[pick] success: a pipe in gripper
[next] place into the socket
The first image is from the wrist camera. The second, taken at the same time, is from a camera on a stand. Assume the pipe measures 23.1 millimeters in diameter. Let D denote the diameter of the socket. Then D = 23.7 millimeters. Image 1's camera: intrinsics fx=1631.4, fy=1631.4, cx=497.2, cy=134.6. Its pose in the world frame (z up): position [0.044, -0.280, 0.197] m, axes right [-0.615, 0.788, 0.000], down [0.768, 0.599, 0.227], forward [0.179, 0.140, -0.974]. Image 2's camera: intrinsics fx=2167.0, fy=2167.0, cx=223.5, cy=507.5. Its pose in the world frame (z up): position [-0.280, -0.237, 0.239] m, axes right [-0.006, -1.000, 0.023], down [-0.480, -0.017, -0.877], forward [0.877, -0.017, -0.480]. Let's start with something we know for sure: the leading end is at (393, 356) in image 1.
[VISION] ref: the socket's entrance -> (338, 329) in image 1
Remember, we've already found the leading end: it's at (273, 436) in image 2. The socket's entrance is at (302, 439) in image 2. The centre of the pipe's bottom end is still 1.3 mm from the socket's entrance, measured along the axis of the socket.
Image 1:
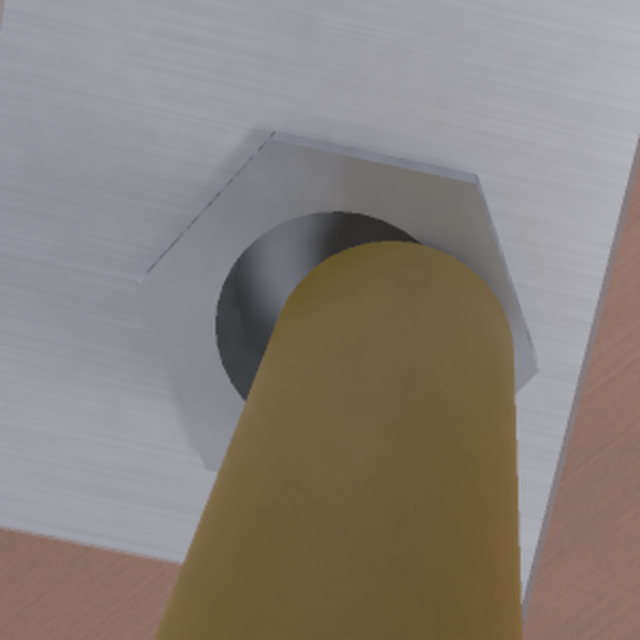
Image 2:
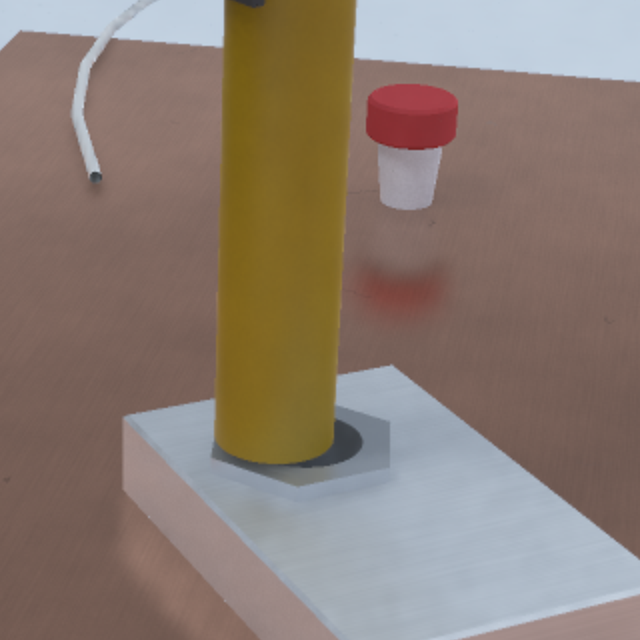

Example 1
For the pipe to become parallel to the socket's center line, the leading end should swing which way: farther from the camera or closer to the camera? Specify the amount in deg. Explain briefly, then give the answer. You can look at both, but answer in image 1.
Leading end at (393, 356)
30 mm back along its center line: (369, 495)
If it were straight, that would be at (369, 495)
The difference has a component of 0.5 px closer to the camera
At about 11.87 px/mm, that's 0.5 / 11.87 = 0.0 mm
Its back end leans asin(0.0 / 30) = 0° that way
Final answer: 0°

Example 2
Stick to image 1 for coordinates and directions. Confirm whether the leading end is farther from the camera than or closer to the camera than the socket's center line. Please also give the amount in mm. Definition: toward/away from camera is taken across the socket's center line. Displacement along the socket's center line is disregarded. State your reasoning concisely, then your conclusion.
Image 1: leading end at (393, 356), socket at (338, 329)
Image 2: leading end at (273, 436), socket at (302, 439)
Let g be the gap along the axis, d the offset away from image 1's camera, and s the offset to the right in image 1
s ≈ 5.7 mm
In image 1 it looks 1.1 mm out along the axis: 0.35 g + 0.93 d - 0.05 s = 1.1
In image 2 it looks 0.4 mm out along the axis: 0.89 g + 0.4 d - 0.21 s = 0.4
Solving: g = 1.4 mm, d = 1.0 mm
Final answer: Farther, 1.0 mm

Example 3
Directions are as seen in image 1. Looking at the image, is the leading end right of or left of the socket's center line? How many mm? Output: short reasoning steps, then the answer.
Leading end at (393, 356), socket at (338, 329)
Gap along the axis ≈ 1.3 mm
Pushed straight in, it lands at (394, 351)
Its miss has a component of 59.5 px right
Scale that way ≈ 10.39 px/mm
Offset = 59.5 / 10.39 = 5.7 mm
Final answer: Right, 5.7 mm

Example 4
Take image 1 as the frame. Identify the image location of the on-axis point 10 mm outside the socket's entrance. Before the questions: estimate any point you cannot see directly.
(327, 367)

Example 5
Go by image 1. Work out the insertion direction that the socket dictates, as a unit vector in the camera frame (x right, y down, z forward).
[0.00, -0.23, 0.97]

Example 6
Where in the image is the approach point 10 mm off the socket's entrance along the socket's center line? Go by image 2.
(304, 393)

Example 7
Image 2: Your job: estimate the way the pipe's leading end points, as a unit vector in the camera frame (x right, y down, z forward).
[-0.02, 0.88, 0.48]

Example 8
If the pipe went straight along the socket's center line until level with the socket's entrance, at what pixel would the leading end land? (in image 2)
(273, 442)

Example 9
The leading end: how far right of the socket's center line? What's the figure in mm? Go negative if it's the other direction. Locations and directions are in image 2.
-5.5
